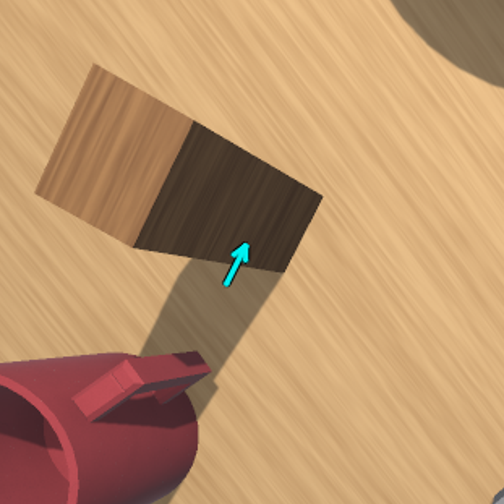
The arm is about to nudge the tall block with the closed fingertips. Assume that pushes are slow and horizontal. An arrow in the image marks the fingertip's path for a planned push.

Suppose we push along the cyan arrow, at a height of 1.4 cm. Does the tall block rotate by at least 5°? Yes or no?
No
